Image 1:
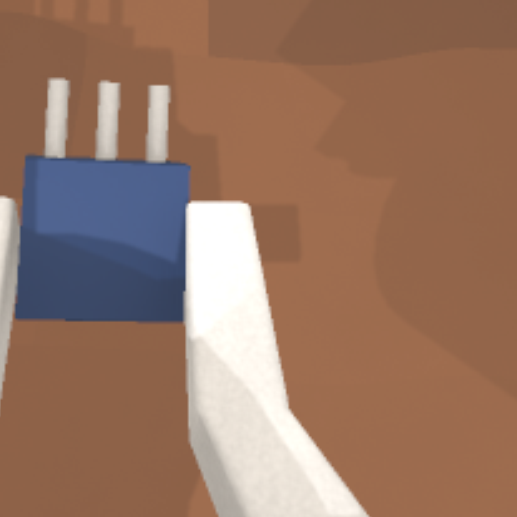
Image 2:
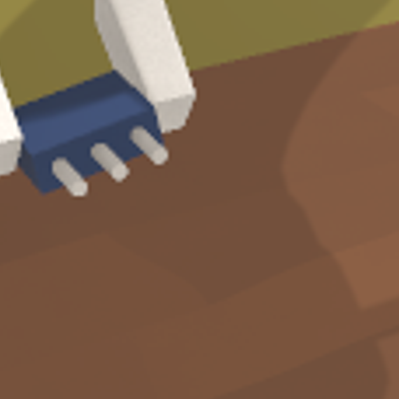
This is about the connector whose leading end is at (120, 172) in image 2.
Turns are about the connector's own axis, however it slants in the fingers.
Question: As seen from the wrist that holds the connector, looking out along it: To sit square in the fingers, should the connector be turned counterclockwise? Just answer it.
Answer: Yes
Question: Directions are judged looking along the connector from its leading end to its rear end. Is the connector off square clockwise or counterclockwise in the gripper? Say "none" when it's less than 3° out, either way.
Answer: Counterclockwise
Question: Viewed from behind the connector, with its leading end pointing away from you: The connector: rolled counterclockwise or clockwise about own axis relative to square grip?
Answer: Clockwise
